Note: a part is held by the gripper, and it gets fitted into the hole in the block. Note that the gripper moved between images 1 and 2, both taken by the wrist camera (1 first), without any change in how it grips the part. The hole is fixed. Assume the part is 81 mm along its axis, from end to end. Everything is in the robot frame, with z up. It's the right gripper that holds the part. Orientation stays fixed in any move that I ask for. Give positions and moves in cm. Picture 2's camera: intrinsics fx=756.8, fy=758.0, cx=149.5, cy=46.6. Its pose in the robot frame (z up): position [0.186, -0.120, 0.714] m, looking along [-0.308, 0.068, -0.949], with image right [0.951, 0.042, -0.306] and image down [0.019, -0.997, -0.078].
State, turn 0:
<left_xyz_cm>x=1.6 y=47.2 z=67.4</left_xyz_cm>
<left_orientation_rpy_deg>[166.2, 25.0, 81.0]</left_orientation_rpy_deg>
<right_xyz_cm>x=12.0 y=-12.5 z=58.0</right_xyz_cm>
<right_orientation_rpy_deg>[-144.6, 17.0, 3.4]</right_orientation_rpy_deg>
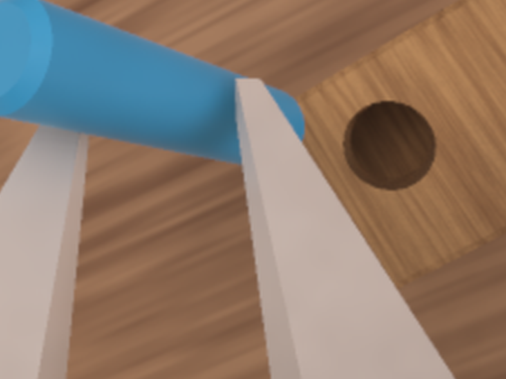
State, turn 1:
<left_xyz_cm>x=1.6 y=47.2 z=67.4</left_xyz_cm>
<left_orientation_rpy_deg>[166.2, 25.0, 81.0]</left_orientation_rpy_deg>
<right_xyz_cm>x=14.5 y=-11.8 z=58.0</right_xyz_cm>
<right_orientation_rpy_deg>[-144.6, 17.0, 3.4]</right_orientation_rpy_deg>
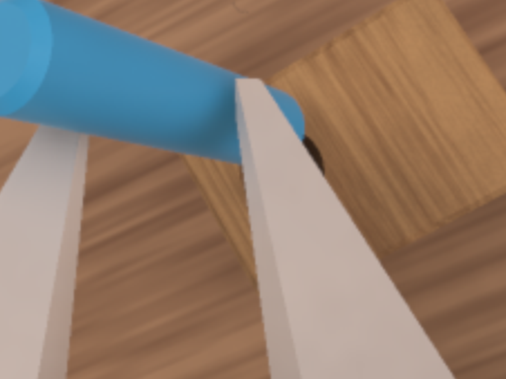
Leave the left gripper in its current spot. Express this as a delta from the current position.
x=0.0 y=0.0 z=0.0
